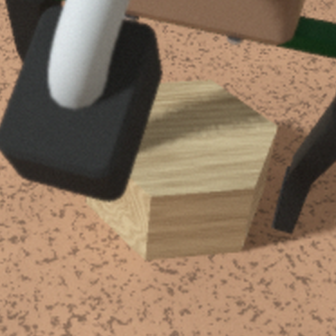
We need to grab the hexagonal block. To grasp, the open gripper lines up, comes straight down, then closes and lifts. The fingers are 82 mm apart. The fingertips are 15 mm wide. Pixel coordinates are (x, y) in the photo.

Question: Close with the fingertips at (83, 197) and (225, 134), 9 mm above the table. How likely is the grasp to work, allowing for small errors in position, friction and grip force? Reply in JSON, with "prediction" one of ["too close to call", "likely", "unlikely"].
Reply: {"prediction": "likely"}
